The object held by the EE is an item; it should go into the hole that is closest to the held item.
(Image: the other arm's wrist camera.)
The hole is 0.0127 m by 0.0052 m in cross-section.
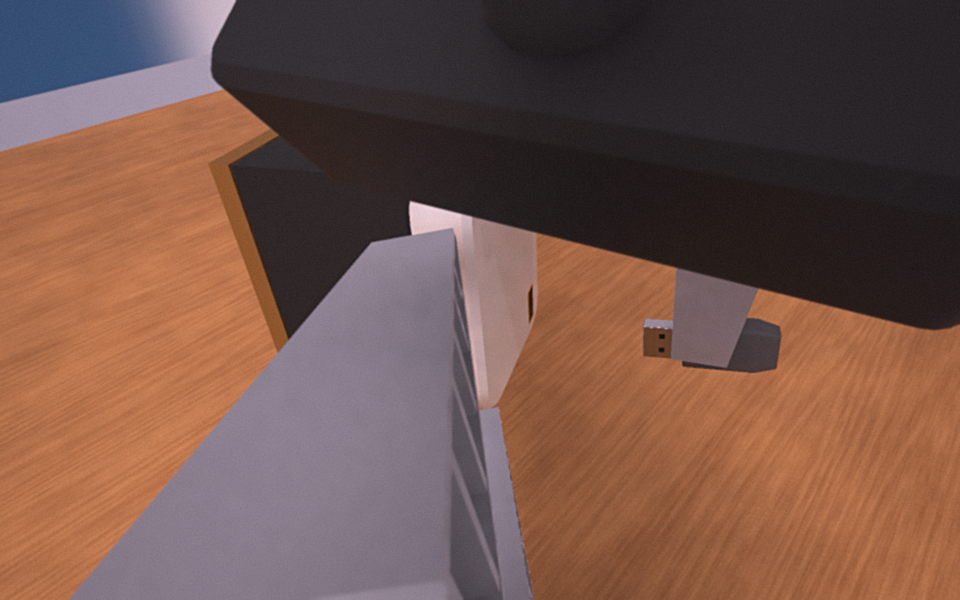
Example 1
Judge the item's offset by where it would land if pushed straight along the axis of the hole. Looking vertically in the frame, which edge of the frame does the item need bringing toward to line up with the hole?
The top edge
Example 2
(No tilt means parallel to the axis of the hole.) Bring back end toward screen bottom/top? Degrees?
Toward screen bottom, 4°
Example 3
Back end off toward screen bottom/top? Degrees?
Toward screen top, 4°
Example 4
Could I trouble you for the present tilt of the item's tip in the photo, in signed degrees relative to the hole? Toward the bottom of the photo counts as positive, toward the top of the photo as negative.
+4°
